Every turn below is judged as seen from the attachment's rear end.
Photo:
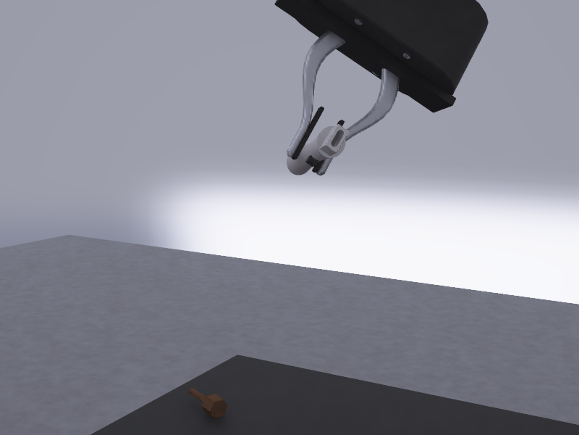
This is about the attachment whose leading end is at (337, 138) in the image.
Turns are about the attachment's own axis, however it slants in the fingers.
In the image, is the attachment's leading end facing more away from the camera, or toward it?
Toward
